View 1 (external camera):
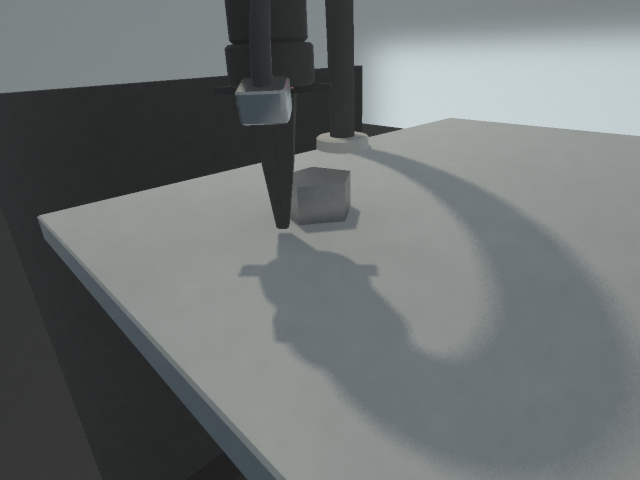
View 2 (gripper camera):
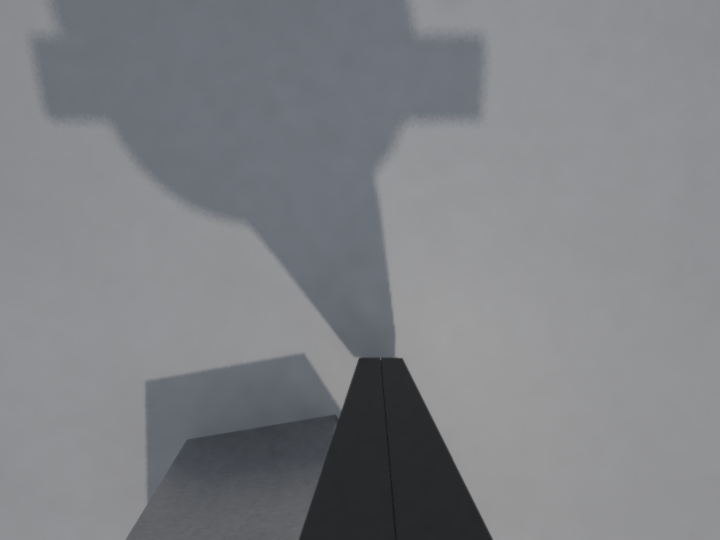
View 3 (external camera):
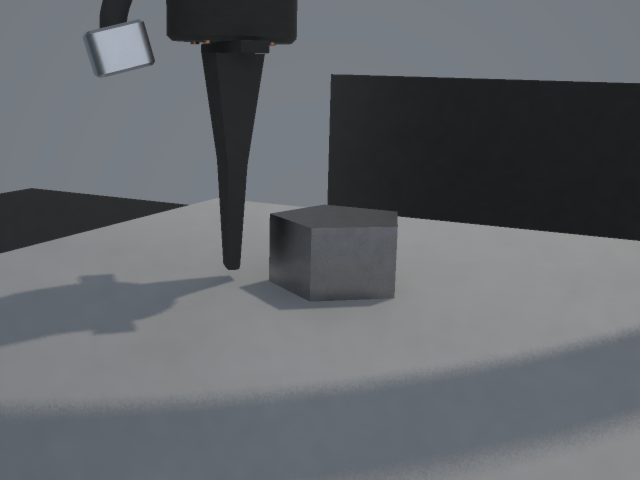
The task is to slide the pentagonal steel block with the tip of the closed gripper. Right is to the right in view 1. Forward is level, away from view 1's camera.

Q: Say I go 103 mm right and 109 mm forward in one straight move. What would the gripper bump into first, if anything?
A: The pentagonal steel block
